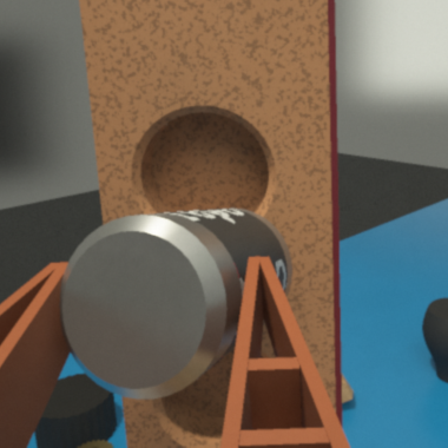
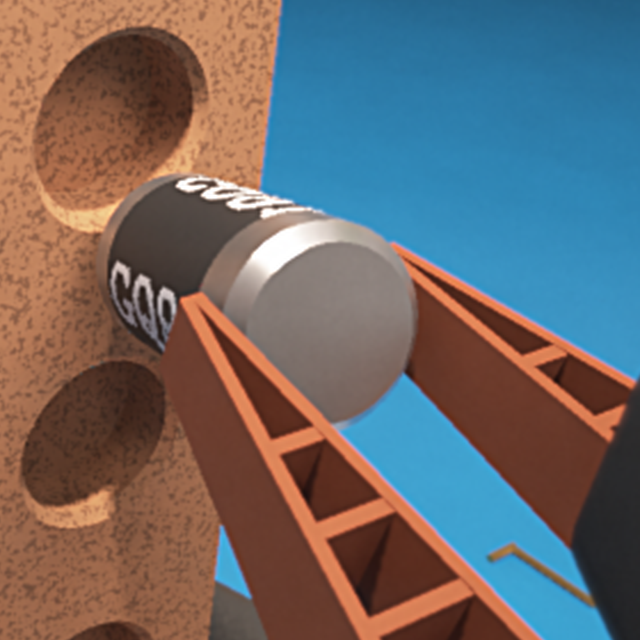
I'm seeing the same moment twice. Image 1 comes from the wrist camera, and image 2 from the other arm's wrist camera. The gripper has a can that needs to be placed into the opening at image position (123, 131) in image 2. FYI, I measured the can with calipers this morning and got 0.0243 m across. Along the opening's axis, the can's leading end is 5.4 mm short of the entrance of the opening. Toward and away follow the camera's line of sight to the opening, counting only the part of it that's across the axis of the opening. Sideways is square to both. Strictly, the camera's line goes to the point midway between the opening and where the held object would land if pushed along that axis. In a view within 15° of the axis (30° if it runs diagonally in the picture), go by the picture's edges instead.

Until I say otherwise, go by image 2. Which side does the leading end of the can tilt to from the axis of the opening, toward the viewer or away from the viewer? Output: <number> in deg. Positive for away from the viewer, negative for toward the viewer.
20

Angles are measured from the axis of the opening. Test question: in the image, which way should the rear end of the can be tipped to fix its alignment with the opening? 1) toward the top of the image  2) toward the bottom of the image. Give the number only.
2

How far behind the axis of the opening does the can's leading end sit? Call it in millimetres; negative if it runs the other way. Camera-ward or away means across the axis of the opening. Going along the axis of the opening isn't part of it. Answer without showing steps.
15.2

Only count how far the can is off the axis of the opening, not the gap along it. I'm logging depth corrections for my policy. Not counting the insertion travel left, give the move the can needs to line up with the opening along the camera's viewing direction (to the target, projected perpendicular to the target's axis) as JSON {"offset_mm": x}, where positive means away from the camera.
{"offset_mm": -15.2}

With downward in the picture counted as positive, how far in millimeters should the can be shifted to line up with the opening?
-11.1 mm

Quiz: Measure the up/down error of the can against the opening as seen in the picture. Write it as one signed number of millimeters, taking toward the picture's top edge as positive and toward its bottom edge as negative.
-11.1 mm
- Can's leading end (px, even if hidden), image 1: (236, 268)
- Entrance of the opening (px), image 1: (204, 177)
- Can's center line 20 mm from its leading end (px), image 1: (196, 283)
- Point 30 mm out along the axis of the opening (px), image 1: (176, 221)
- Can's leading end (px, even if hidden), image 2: (173, 256)
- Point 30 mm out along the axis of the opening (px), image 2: (276, 216)
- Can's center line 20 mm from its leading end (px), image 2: (240, 289)
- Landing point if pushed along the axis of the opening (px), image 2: (149, 241)
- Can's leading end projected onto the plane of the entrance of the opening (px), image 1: (238, 258)

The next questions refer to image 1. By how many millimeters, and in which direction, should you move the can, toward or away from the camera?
14.2 mm toward the camera

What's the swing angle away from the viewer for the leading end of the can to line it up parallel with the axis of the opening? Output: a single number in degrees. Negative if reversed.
-9

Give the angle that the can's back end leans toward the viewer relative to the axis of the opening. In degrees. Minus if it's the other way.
9

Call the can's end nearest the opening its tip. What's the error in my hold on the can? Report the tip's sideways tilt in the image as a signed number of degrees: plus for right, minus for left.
18°

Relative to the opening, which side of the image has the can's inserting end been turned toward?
Right
